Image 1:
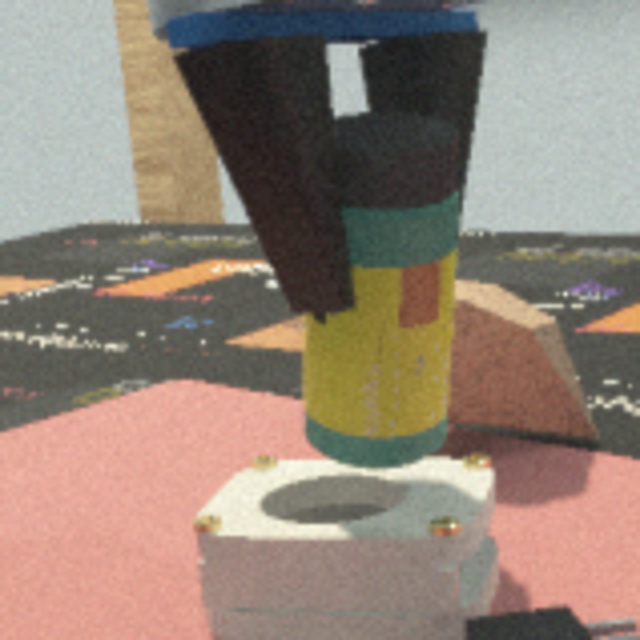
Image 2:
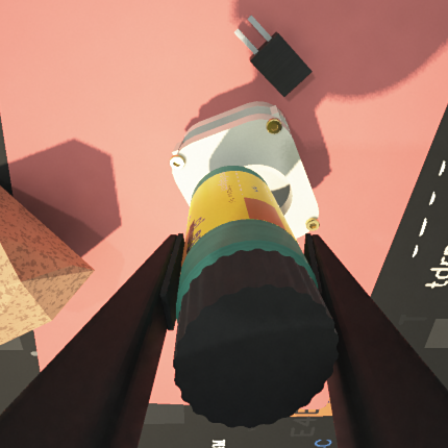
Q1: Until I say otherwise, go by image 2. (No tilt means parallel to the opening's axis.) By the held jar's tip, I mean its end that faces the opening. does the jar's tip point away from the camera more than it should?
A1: yes

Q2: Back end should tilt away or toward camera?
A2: away

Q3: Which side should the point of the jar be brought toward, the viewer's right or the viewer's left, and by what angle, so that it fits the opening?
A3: The viewer's right, 6°

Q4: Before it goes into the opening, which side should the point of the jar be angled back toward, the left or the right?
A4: It should be angled back toward the right.

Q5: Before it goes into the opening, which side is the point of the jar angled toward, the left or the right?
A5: It's angled toward the left.

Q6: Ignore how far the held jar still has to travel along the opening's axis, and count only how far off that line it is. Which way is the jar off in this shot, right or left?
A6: It's off to the left.

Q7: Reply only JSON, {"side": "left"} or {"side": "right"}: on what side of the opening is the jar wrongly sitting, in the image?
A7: {"side": "left"}

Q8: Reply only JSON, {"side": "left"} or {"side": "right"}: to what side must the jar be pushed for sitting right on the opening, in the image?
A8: {"side": "right"}

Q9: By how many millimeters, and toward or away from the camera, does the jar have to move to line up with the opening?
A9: 6 mm away from the camera.

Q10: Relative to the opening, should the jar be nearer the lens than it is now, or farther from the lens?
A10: Farther
